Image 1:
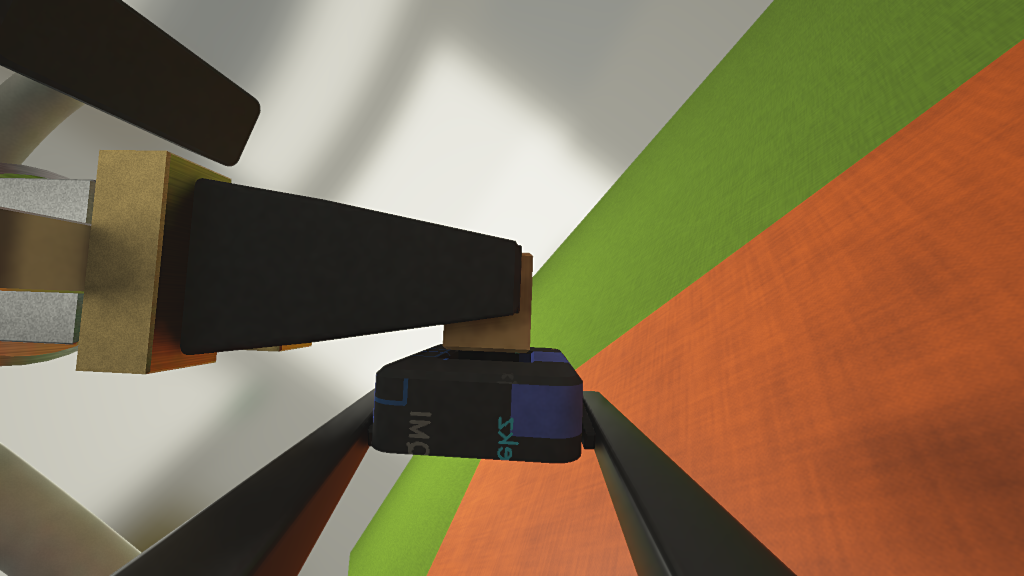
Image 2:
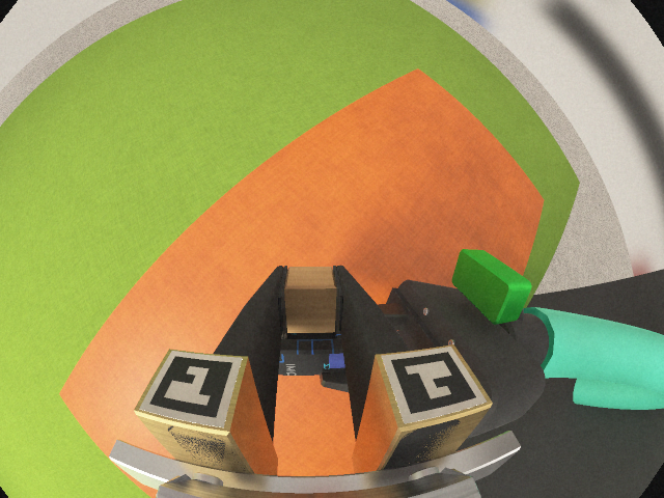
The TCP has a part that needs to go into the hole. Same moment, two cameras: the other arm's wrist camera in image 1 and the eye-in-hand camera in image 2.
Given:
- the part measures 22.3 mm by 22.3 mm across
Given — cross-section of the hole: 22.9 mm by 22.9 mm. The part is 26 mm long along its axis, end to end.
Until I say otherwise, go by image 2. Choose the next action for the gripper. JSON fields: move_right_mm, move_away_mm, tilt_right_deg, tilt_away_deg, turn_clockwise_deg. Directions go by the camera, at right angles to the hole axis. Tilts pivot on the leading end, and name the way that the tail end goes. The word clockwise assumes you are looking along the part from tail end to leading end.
{"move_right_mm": 0.0, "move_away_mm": 0.0, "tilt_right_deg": 0, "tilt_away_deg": 0, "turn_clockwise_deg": 0}
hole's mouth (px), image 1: [490, 354]
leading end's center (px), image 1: [490, 347]
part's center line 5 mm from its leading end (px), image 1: [491, 329]
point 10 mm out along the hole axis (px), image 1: [491, 318]
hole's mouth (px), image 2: [311, 323]
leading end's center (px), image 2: [310, 320]
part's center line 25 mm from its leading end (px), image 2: [310, 276]
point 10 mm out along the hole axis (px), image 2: [310, 307]
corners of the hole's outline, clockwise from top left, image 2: [290, 311], [331, 311], [335, 337], [287, 338]
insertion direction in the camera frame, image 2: [-0.01, 0.93, 0.36]
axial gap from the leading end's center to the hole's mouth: 2.0 mm
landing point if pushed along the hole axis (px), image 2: [311, 323]
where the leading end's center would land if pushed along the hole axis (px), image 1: [490, 354]
